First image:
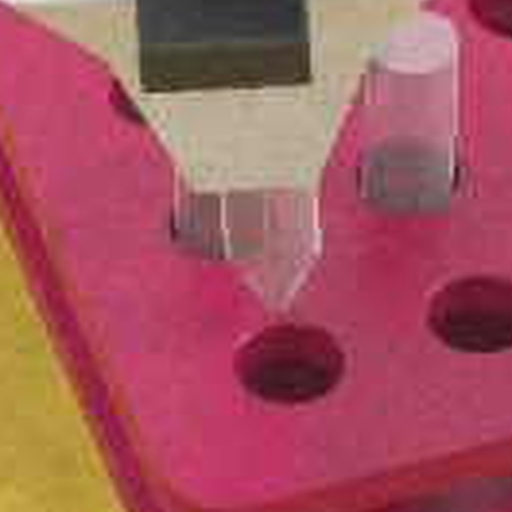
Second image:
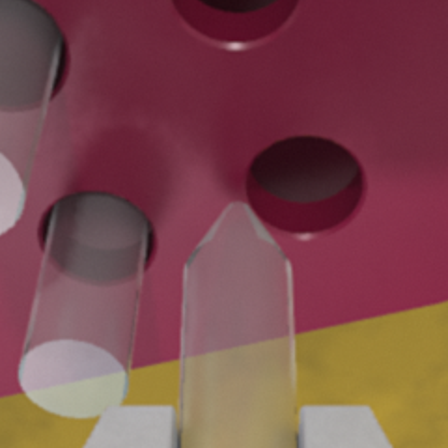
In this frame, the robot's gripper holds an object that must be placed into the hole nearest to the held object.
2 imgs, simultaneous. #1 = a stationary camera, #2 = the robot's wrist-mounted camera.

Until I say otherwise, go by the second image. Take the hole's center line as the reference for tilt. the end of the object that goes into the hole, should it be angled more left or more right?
right

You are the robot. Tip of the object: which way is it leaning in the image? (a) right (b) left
b

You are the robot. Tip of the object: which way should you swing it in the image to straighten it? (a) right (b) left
a

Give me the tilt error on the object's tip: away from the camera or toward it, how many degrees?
Toward the camera, 3.0°

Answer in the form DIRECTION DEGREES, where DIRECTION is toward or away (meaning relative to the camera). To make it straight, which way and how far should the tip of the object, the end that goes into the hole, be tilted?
away 3.0

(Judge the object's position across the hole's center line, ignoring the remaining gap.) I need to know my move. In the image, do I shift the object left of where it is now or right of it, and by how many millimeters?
Right of it, 6.6 mm

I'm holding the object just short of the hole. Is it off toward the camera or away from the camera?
It's off away from the camera.

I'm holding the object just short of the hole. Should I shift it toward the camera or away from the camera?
I should shift it toward the camera.
